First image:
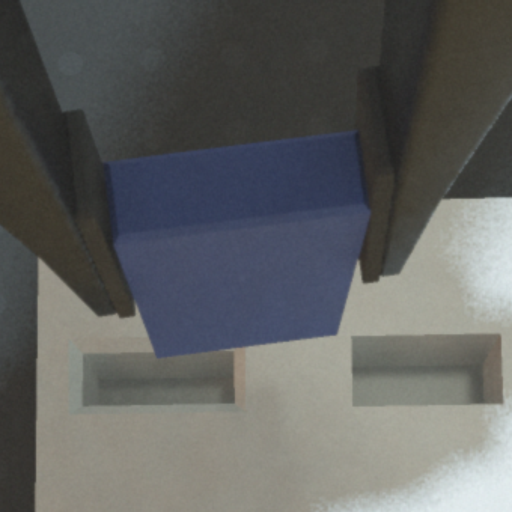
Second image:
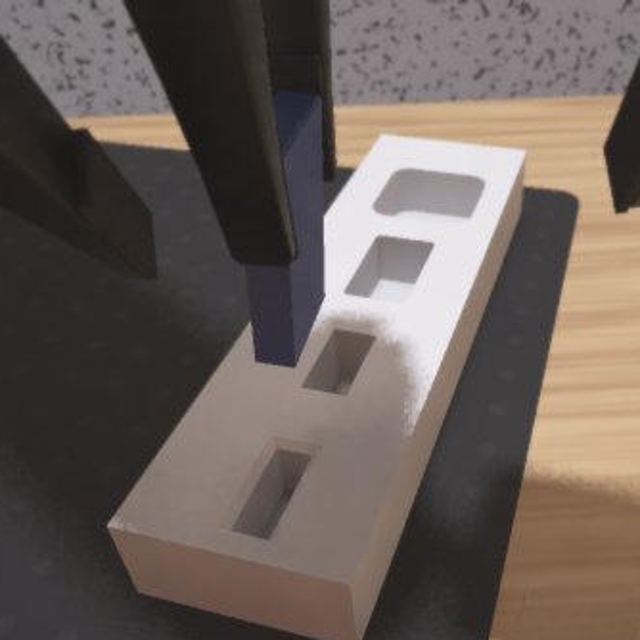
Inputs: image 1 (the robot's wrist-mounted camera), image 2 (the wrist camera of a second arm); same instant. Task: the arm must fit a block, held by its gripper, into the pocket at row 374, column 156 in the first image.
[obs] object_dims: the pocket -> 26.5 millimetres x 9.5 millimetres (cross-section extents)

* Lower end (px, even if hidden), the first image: [243, 319]
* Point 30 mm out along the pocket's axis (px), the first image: [129, 309]
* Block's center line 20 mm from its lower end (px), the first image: [240, 269]
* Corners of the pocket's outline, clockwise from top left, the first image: [80, 349], [233, 346], [234, 400], [79, 403]
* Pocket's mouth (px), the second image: [271, 486]
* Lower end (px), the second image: [292, 330]
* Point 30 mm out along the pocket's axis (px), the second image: [250, 386]
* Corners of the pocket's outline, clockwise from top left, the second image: [275, 442], [312, 449], [268, 534], [228, 525]
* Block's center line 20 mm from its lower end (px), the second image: [287, 245]
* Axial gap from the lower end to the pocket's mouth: 32.6 mm
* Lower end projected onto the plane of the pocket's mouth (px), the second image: [308, 439]
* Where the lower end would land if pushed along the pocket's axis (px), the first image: [251, 388]
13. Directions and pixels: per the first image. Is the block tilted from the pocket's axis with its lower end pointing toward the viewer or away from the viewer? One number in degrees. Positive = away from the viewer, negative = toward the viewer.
4
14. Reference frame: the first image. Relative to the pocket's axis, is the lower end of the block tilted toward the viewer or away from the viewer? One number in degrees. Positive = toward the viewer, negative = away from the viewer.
-4
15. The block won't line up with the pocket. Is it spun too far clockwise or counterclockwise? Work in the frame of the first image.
It's spun 7° too far counterclockwise.
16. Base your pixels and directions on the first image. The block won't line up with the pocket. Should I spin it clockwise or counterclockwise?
Spin it 7° clockwise.
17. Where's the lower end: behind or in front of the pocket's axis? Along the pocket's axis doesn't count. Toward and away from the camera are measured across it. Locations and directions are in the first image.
In front
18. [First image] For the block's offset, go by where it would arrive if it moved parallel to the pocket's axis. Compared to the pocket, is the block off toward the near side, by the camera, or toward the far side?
Toward the near side, 6.7 mm.
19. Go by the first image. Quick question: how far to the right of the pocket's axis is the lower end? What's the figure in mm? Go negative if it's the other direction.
15.1
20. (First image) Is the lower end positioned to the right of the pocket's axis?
Yes
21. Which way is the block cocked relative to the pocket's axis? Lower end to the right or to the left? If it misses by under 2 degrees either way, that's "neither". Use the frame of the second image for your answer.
Left
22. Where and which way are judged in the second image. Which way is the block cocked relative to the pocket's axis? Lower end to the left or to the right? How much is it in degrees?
4 degrees left
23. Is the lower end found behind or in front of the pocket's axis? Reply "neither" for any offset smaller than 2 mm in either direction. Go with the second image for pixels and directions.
Behind
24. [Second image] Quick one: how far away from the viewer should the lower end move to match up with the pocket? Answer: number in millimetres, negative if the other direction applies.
-12.9
